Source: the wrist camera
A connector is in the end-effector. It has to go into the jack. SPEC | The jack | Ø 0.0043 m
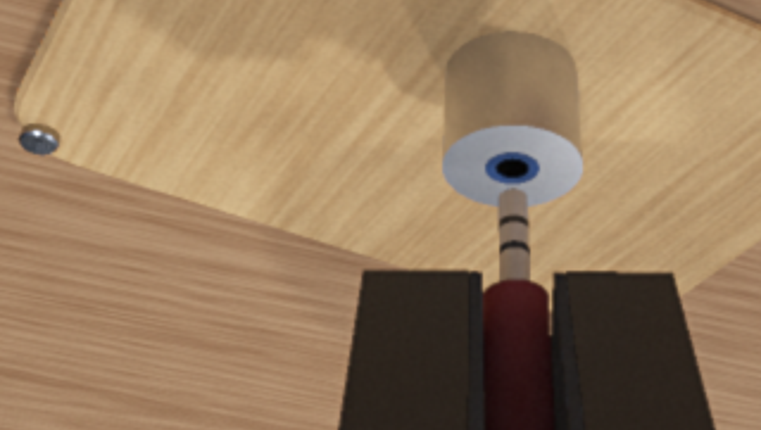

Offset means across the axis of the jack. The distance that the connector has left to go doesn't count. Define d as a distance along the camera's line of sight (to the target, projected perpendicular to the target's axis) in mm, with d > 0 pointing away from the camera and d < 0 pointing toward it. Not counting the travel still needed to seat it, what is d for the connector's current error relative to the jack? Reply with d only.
-3.3
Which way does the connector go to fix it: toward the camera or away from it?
Away from the camera, 3.3 mm.
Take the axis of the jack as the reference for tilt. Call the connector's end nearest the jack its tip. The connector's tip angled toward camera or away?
away
